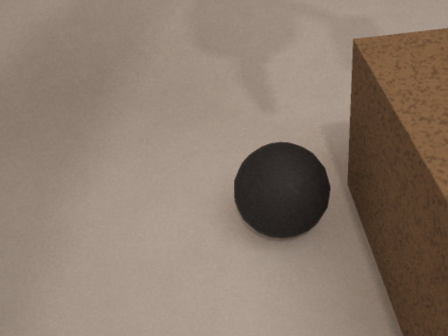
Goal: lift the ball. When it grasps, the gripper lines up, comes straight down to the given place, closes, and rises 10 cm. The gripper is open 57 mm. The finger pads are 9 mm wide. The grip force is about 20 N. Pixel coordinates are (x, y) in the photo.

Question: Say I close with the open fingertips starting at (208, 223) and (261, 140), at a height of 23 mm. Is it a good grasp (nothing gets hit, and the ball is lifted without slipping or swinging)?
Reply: No.
